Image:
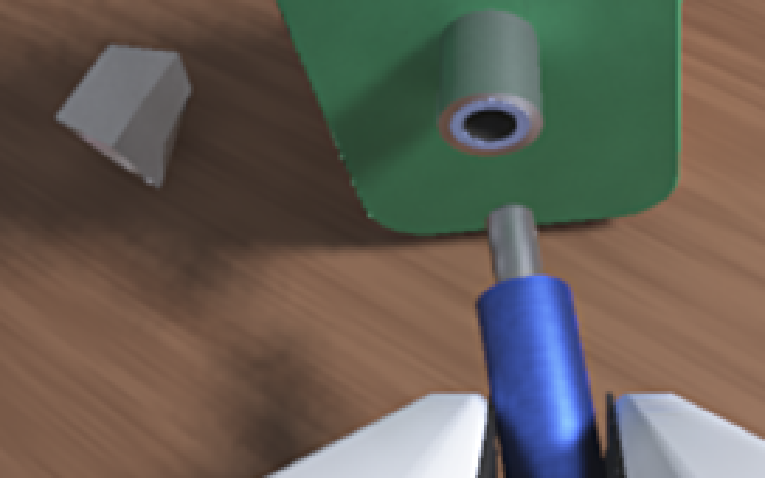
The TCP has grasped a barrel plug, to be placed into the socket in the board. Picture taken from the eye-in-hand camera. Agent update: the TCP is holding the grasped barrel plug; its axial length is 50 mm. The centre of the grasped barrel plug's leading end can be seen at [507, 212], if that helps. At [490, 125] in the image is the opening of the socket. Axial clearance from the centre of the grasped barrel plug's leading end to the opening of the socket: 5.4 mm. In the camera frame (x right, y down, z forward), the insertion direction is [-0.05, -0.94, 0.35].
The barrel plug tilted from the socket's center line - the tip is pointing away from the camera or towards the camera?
towards
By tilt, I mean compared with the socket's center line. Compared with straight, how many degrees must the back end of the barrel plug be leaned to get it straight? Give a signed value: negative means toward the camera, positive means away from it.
-3°
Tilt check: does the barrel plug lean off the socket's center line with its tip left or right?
left
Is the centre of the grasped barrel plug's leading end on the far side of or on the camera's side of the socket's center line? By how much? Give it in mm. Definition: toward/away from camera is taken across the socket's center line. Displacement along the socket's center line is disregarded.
9 mm to the far side
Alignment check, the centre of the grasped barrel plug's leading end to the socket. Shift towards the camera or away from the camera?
towards
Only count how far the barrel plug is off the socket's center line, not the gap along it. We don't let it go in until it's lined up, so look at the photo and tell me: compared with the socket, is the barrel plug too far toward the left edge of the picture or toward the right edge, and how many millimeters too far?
Toward the right edge, 2 mm
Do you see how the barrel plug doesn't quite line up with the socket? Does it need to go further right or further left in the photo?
It needs to go further left.
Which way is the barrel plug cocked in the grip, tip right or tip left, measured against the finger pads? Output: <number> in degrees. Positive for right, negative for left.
-10
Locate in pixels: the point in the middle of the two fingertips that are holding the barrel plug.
[551, 435]
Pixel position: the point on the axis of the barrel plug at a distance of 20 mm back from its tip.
[537, 374]
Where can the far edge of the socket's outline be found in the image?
[490, 141]
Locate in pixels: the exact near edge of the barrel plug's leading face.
[507, 204]
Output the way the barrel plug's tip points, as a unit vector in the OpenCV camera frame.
[-0.17, -0.94, 0.30]
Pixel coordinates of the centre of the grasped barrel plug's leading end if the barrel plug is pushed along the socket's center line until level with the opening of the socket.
[506, 174]
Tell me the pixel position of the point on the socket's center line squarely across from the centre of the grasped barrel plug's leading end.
[491, 164]
